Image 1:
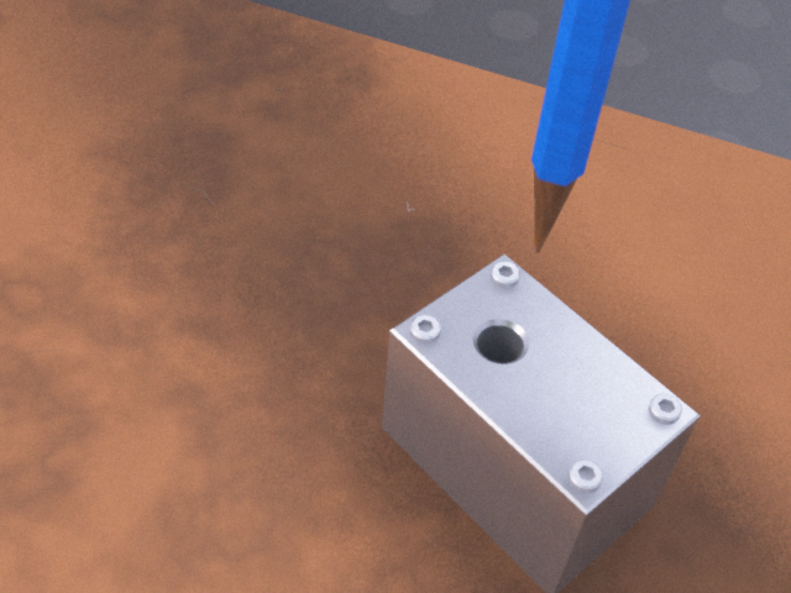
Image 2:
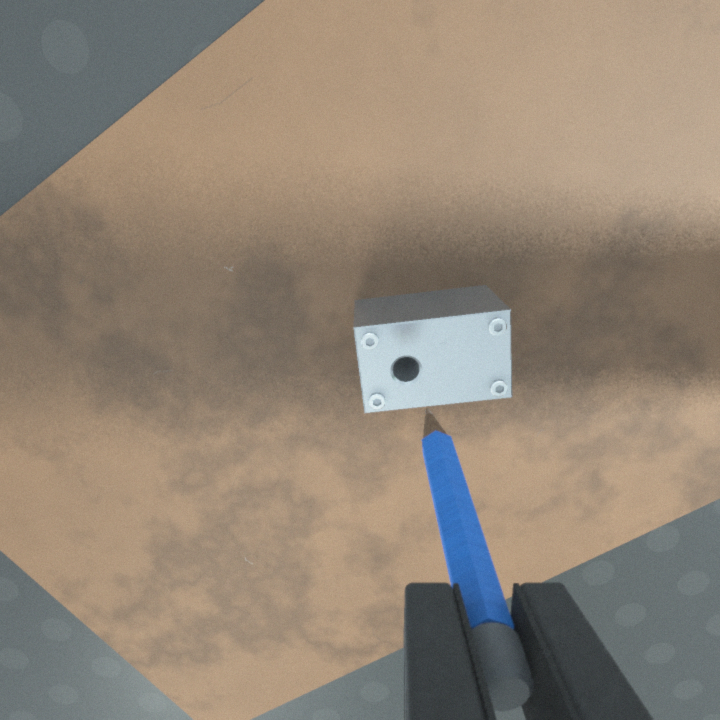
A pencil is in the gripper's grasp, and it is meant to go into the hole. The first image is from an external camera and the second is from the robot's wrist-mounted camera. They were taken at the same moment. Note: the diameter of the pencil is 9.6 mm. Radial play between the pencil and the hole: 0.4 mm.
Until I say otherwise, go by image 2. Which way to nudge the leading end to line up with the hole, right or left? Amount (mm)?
left, 3.9 mm
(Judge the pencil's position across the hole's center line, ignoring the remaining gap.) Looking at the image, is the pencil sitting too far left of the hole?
No
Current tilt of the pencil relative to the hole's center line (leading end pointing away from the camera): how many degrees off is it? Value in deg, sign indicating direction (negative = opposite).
0
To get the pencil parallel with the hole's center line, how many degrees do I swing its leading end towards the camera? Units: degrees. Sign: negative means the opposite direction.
0
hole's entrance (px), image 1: (500, 341)
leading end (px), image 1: (537, 251)
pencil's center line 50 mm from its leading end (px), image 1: (587, 39)
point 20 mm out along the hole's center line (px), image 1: (513, 283)
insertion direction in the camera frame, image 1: [-0.05, 0.63, 0.77]
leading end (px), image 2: (427, 409)
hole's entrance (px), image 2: (406, 370)
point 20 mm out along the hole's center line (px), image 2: (411, 392)
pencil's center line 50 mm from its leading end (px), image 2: (453, 506)
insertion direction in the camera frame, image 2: [0.00, -0.36, 0.93]
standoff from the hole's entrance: 33.5 mm
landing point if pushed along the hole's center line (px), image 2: (416, 369)
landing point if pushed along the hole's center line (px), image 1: (512, 353)
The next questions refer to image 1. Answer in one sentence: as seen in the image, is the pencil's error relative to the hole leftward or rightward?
Its error is rightward.
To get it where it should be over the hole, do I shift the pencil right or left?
left
